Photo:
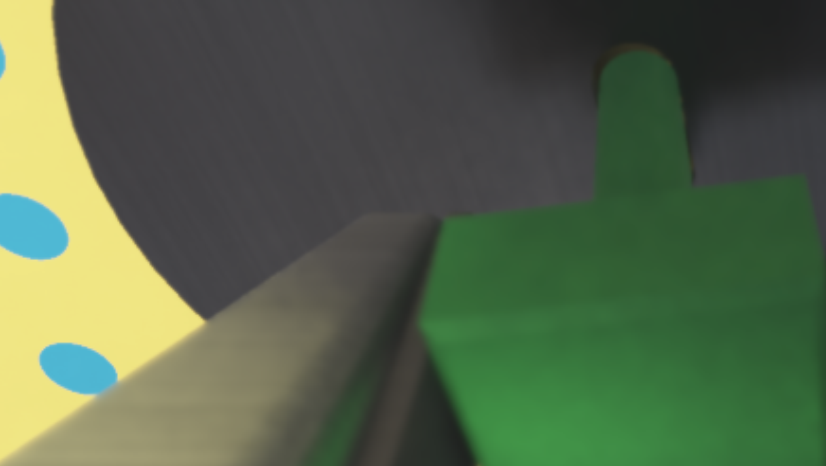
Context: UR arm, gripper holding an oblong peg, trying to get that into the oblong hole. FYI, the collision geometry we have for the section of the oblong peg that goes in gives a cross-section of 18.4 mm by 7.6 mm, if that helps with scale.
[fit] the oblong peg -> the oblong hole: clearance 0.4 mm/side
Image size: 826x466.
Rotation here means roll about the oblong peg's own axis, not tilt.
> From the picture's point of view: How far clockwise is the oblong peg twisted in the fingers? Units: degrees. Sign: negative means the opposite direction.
-6.5
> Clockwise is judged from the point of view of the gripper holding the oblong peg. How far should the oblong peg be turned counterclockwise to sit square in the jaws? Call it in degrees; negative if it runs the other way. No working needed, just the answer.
-6.5
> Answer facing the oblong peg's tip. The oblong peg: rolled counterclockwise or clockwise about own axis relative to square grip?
Clockwise
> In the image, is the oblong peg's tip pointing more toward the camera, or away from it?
Away
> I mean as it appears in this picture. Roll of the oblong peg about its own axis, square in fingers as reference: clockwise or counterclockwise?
Counterclockwise
